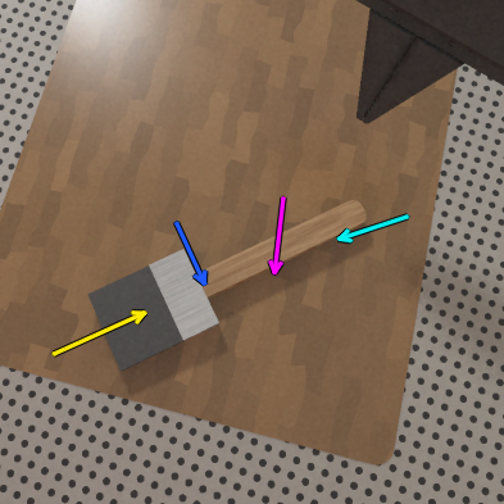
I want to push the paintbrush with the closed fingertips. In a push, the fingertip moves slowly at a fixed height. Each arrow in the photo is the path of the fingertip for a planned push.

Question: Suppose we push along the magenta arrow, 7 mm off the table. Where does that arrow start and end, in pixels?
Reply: From [283, 198] to [274, 272]

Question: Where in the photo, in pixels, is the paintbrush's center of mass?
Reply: [204, 285]

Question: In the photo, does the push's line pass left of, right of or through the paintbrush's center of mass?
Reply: Right of it

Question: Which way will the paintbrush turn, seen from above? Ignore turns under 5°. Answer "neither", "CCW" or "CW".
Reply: CW
